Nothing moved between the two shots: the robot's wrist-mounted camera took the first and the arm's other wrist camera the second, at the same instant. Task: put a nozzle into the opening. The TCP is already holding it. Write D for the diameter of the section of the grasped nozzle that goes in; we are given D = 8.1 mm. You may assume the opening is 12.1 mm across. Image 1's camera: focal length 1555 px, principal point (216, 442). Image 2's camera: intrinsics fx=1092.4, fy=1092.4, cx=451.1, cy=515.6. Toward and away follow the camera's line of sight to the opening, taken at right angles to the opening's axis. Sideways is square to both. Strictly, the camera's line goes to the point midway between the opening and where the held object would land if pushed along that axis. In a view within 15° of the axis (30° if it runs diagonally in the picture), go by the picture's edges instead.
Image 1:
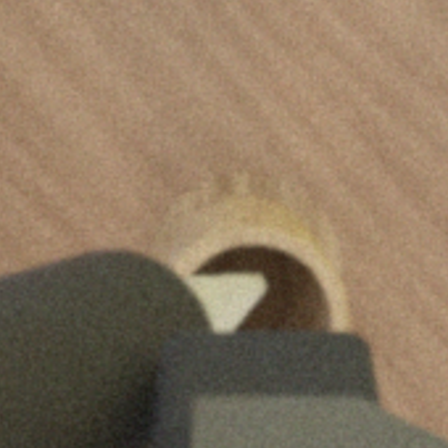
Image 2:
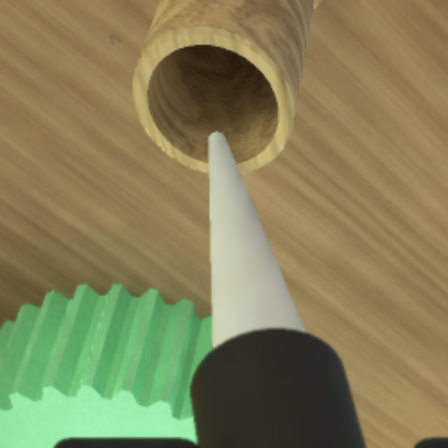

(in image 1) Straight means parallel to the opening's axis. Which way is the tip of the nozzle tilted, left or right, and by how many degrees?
Right, 14 degrees
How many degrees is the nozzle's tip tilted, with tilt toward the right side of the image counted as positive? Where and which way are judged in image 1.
14°
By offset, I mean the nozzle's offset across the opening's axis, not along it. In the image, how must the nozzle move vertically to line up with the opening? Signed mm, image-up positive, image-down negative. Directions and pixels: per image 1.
-3 mm
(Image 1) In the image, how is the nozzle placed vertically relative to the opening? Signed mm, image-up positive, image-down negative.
+3 mm
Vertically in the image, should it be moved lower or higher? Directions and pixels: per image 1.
Lower
